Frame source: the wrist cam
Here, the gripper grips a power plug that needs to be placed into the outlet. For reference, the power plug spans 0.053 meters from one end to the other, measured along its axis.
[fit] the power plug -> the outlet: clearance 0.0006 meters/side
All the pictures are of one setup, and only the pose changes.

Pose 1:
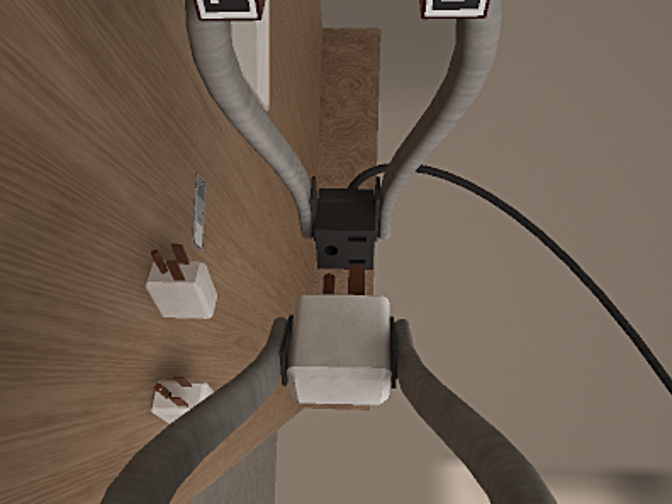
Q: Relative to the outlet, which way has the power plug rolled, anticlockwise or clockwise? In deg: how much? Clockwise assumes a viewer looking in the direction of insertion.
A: 0°
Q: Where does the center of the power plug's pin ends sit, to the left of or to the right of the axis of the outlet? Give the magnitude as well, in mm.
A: 0.0 mm

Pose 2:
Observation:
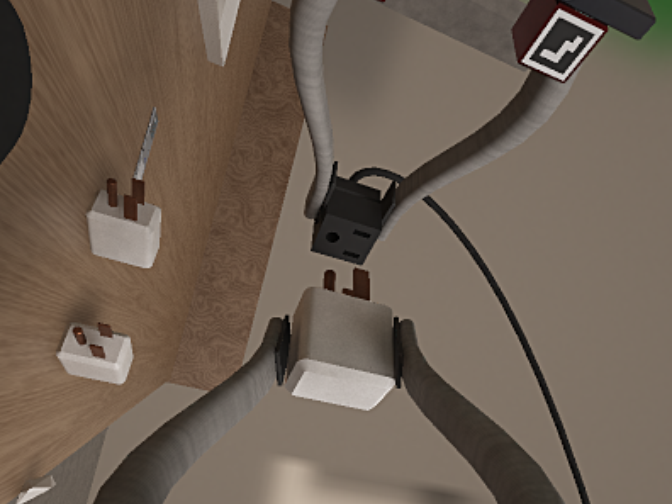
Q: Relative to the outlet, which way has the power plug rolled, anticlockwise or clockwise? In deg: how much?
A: 0°
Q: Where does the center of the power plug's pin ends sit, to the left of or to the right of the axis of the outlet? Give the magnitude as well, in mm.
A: 0.0 mm

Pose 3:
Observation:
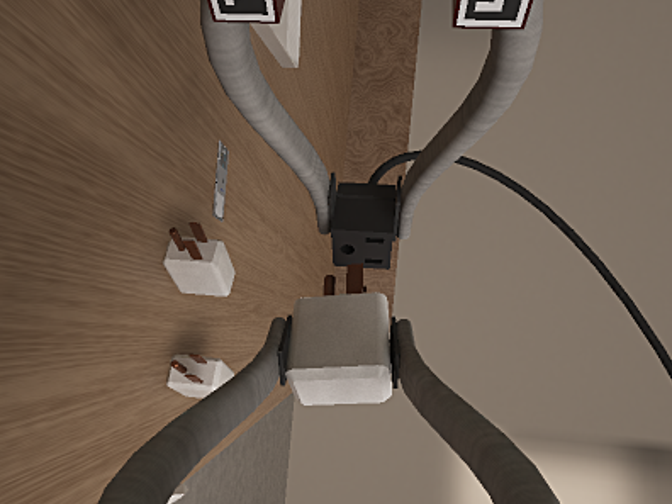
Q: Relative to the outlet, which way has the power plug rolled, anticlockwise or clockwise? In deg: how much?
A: Anticlockwise, 7°
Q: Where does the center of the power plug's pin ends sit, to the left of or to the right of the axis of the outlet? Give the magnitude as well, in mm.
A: Left, 5.7 mm

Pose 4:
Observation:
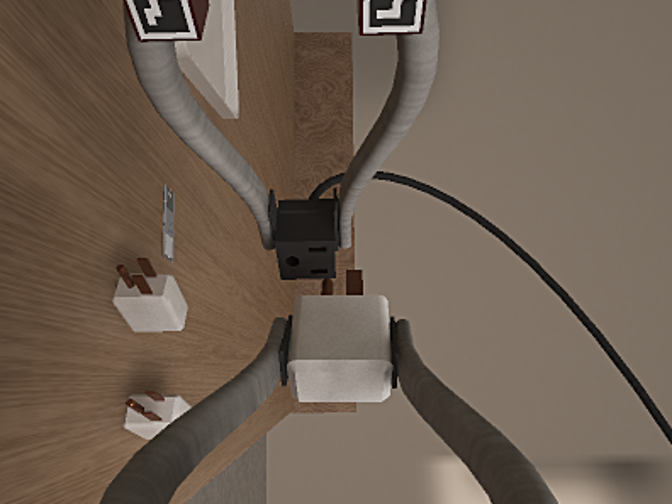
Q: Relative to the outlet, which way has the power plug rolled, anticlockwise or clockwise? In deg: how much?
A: 0°
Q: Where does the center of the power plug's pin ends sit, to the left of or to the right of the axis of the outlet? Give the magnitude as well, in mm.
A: Right, 14.9 mm

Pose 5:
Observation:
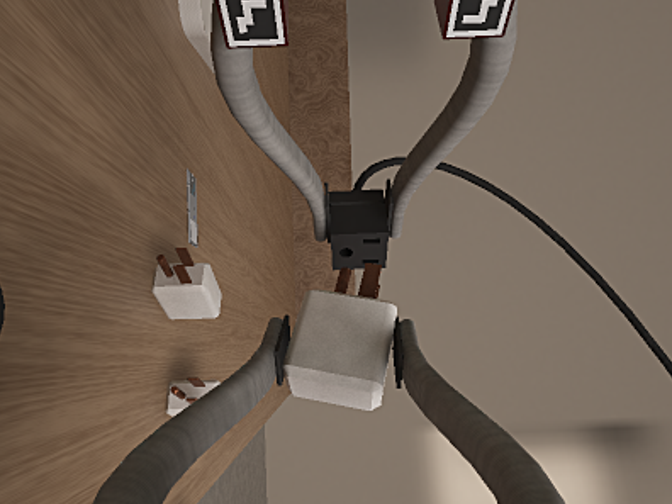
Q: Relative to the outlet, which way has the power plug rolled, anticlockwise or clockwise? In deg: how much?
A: 0°
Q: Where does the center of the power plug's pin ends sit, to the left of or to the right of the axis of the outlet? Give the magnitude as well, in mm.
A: Left, 0.3 mm

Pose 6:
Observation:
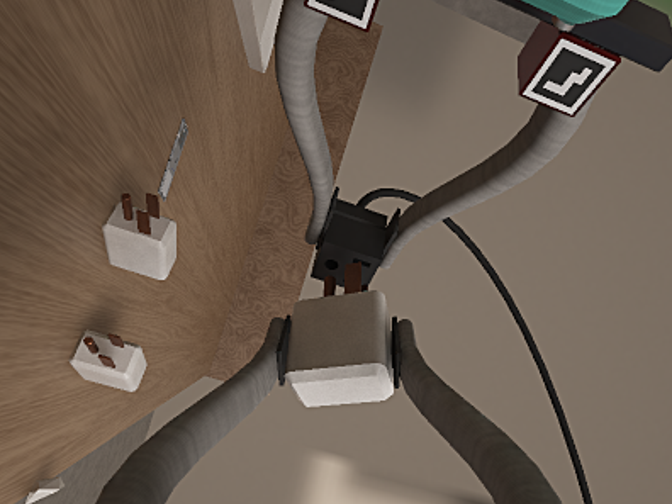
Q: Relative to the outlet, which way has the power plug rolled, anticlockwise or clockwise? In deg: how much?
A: Anticlockwise, 31°
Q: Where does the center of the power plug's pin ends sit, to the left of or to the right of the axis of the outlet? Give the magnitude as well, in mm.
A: Right, 0.4 mm

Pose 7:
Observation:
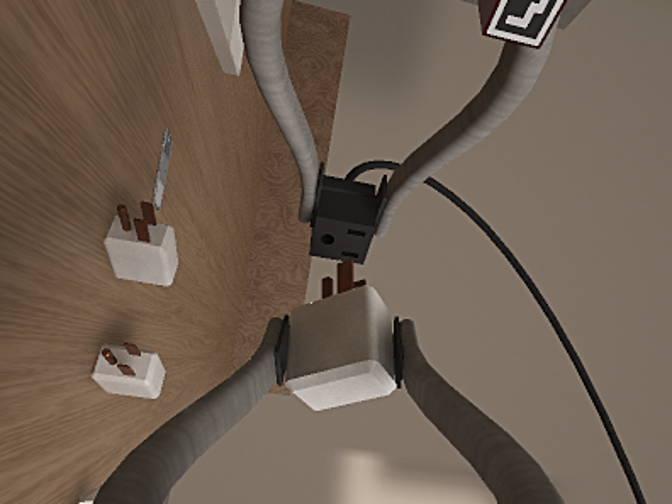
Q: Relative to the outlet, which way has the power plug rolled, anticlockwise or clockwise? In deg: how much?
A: Anticlockwise, 37°
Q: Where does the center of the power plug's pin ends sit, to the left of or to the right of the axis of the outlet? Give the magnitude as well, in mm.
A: Right, 0.4 mm

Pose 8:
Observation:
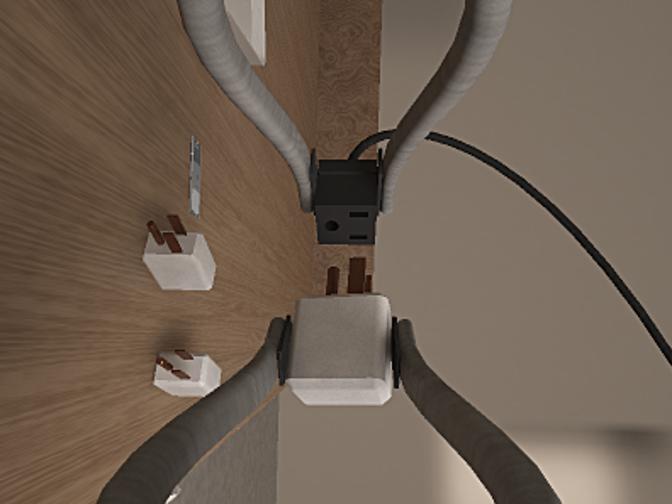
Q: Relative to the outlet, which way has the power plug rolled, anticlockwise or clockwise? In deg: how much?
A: Anticlockwise, 11°
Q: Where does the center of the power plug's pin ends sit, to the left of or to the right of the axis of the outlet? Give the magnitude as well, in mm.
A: Right, 1.5 mm
